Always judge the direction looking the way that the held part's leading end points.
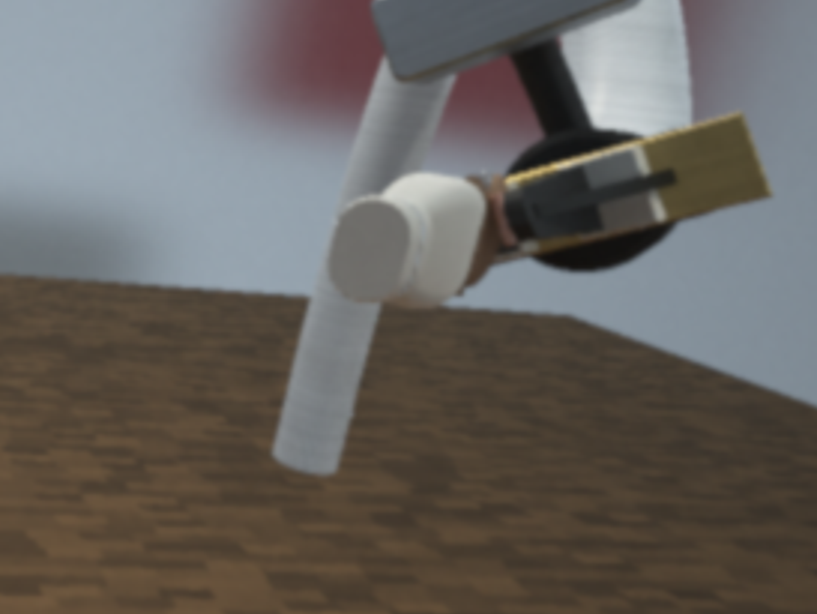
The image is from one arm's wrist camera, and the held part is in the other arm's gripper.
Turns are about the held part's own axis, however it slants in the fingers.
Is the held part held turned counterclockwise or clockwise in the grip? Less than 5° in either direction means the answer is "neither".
Counterclockwise

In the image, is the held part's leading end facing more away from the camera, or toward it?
Toward
